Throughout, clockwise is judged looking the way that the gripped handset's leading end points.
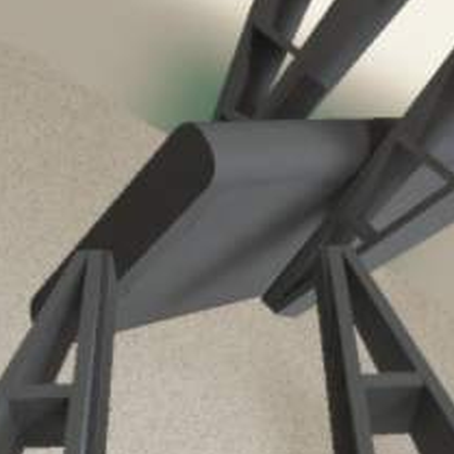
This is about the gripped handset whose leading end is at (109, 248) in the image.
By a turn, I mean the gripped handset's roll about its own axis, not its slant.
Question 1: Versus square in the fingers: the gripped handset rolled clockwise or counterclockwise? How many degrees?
Counterclockwise, 19 degrees
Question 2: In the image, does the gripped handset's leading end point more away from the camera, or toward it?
Toward
